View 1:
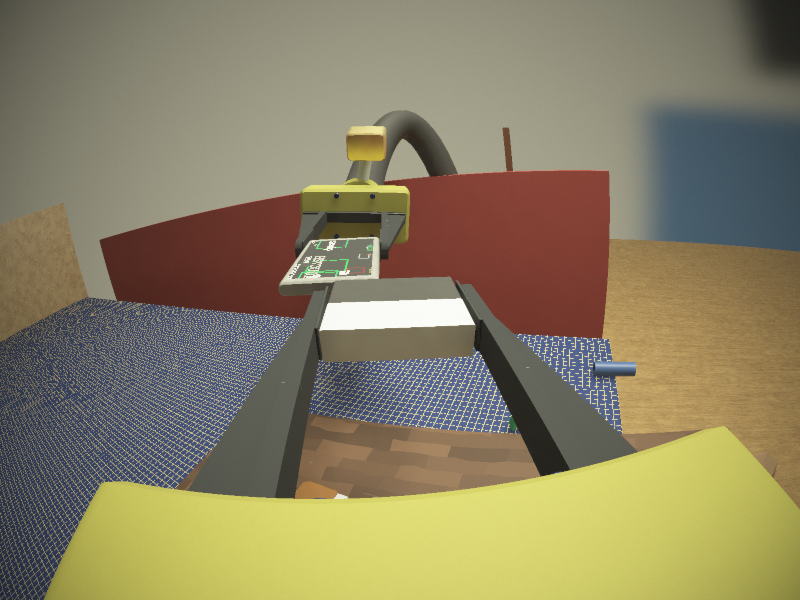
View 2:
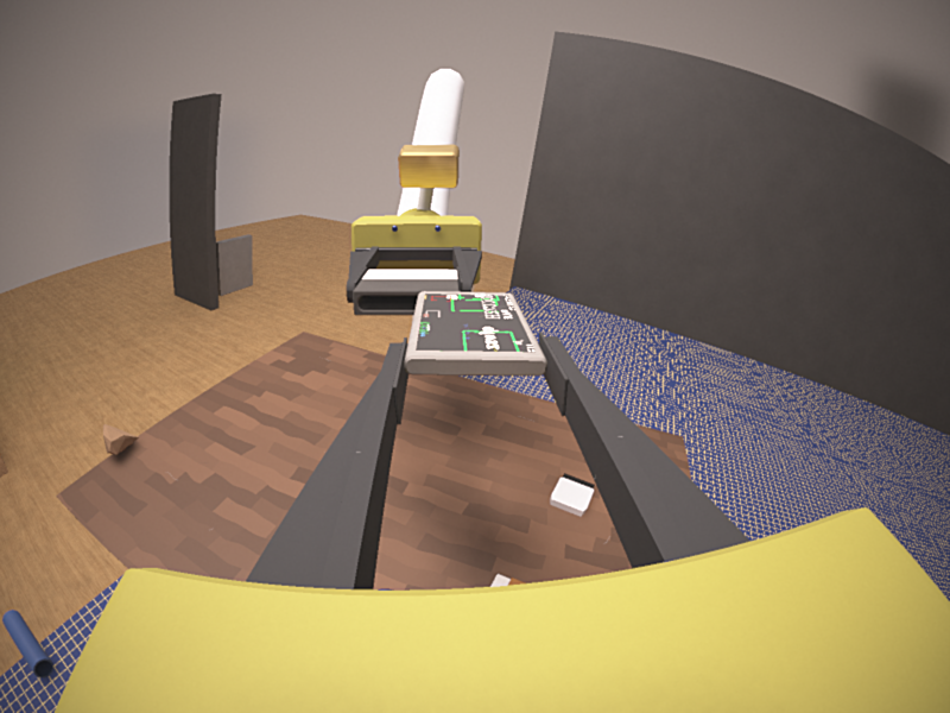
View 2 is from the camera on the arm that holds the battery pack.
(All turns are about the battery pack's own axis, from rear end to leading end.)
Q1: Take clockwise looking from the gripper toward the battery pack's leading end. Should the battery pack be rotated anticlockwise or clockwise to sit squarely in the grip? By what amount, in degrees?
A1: Anticlockwise, 4°
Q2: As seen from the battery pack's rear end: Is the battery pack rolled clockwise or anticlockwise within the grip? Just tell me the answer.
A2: Clockwise
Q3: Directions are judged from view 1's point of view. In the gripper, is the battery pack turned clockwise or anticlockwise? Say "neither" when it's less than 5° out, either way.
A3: neither
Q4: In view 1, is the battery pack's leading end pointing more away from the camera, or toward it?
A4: Toward
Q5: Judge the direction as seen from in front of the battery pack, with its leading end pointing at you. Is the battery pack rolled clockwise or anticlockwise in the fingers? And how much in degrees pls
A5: Anticlockwise, 4°
